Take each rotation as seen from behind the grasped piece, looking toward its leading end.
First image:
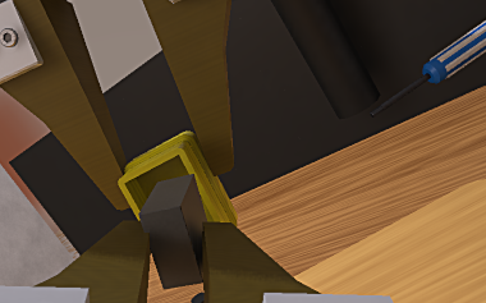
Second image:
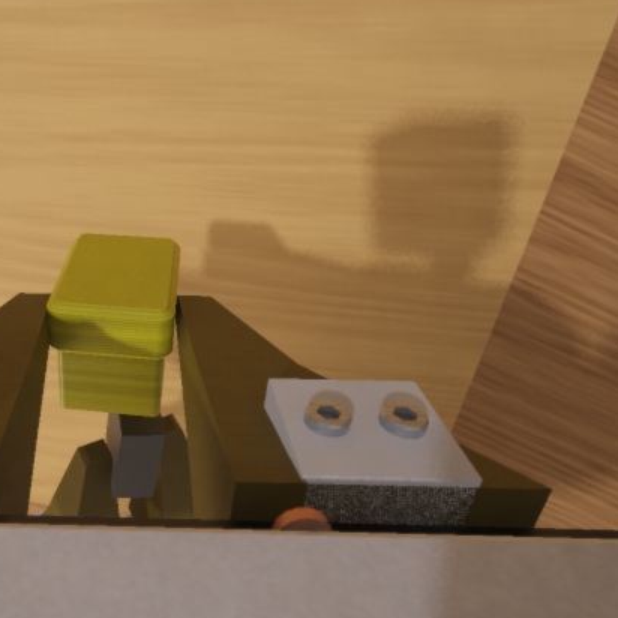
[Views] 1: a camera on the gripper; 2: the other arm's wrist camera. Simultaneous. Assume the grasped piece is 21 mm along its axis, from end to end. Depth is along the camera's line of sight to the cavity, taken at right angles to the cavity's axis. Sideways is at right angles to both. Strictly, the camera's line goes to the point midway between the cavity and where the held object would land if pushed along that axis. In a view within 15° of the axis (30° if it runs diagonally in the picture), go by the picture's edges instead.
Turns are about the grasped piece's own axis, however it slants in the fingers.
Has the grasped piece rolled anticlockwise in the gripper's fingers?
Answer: yes
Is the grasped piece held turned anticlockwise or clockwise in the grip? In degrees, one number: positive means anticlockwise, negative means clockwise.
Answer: 17
